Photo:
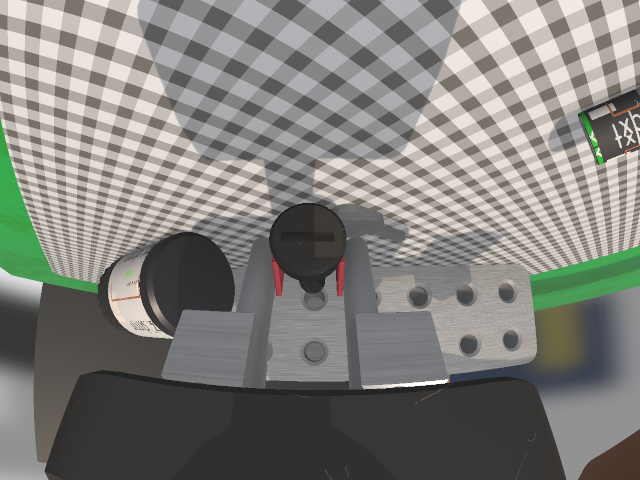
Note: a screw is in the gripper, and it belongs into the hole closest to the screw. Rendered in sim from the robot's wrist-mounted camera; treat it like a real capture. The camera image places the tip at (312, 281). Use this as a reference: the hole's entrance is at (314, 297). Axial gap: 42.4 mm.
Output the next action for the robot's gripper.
It's lined up and straight, so slide it straight in.
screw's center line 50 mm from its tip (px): (308, 247)
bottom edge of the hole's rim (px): (314, 307)
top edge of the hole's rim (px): (314, 287)
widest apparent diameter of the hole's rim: 21 px
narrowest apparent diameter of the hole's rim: 21 px
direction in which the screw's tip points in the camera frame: [0.00, 0.33, 0.94]
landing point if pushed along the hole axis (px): (314, 297)
